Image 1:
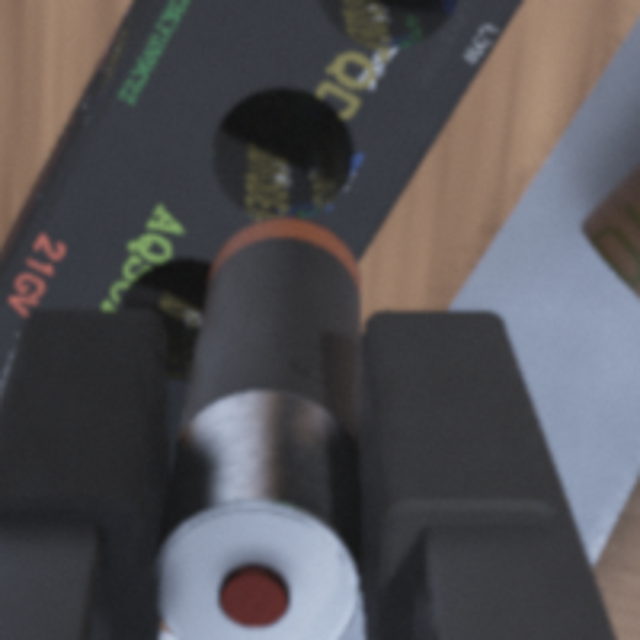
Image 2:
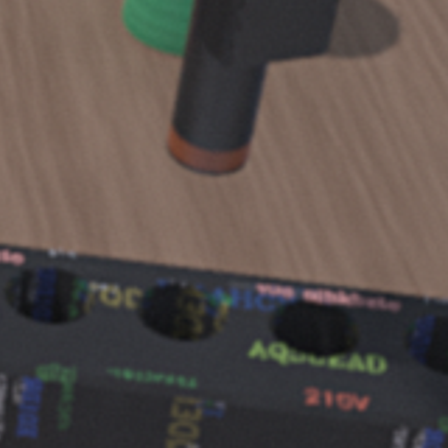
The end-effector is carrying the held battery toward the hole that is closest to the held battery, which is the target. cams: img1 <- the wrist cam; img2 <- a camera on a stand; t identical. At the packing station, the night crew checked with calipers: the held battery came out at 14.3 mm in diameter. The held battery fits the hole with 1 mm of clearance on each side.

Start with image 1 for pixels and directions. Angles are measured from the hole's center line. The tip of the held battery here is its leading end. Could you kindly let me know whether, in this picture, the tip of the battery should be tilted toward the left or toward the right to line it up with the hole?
The tip should be tilted toward the left.
